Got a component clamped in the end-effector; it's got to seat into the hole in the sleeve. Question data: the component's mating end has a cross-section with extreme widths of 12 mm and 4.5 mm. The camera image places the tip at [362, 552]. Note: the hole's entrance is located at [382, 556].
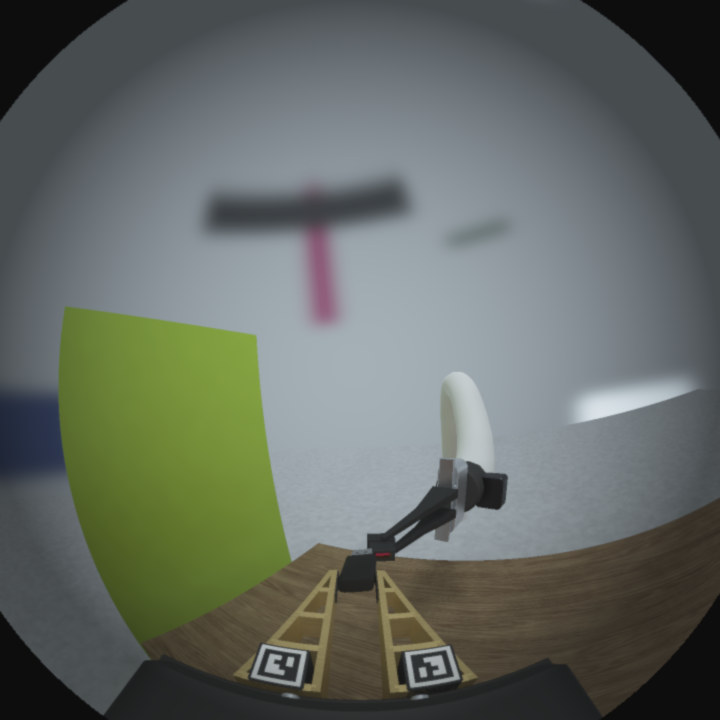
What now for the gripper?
Tilt the component's back end 4.3° to the right and 9.0° away from the viewer, pivoting on its tip. Twist it 8.9° clockwise, as seen from its back end. Shift the component 12.8 mm to the right and 14.6 mm away from the viewer. Then guide it straight in.
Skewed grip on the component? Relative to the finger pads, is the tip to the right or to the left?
right
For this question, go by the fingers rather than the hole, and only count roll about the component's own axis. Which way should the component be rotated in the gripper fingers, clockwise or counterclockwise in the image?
Clockwise
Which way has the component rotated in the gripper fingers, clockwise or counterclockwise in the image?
Counterclockwise
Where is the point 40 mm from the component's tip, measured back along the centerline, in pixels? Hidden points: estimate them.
[356, 580]
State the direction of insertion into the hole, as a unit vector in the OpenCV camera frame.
[0.02, 0.15, 0.99]
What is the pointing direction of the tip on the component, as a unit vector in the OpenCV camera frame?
[0.11, 0.29, 0.95]
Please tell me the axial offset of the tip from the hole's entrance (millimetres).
15.6 mm
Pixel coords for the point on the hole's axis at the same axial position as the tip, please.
[384, 567]
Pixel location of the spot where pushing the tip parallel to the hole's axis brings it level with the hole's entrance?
[362, 541]
